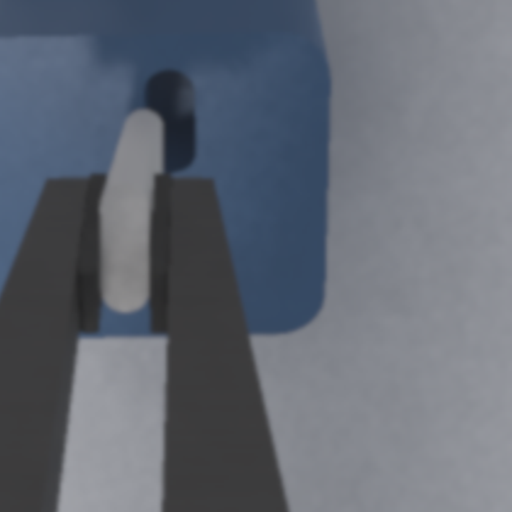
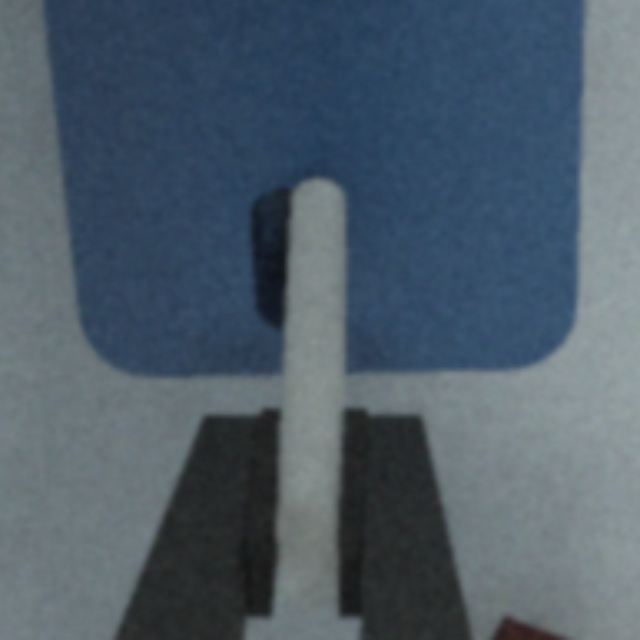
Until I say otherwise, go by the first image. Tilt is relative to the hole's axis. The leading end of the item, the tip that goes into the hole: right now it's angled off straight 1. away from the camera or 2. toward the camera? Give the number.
1
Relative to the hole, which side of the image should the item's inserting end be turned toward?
Left
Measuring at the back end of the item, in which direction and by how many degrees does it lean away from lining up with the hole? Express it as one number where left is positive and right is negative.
+2°
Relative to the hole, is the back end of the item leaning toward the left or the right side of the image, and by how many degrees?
Toward the left side, 2 degrees
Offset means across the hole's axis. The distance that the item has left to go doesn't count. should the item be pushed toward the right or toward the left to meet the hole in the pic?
toward the right
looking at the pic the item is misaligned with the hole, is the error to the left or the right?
to the left
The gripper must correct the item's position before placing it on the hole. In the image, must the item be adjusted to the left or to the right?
To the right
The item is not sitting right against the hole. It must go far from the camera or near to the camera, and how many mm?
Near to the camera, by 4.6 mm.
